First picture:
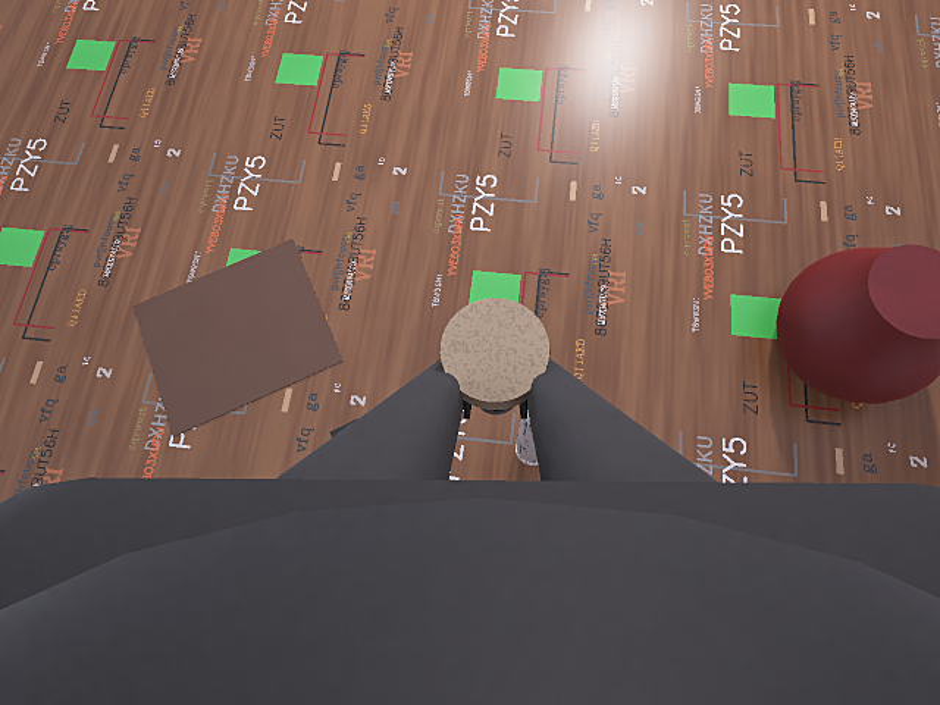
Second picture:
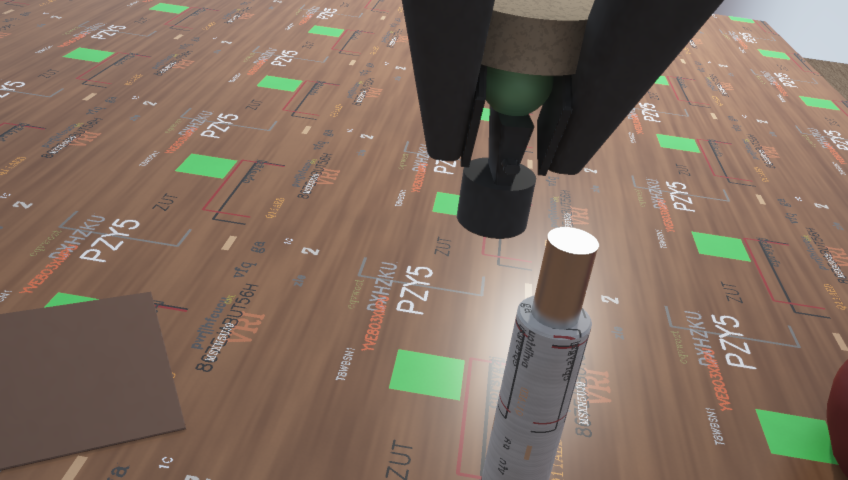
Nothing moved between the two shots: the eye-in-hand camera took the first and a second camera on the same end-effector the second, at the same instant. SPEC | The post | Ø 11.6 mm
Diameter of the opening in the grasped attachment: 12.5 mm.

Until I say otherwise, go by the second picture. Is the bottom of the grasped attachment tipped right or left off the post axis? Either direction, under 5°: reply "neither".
neither
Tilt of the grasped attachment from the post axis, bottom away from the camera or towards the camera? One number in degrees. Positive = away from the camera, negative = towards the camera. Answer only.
0
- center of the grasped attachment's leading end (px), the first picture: [496, 392]
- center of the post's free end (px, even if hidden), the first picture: [551, 395]
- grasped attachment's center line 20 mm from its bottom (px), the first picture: [495, 377]
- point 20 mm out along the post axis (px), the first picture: [556, 380]
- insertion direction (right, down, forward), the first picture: [0.04, 0.30, 0.95]
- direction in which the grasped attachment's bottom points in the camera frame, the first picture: [0.04, 0.30, 0.95]
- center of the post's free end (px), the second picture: [573, 240]
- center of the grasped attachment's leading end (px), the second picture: [491, 221]
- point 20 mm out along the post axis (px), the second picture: [592, 161]
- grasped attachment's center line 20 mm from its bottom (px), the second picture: [505, 139]
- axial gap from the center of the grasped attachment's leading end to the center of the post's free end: 2.7 mm
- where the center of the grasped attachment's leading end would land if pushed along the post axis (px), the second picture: [489, 231]
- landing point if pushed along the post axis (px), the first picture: [496, 394]
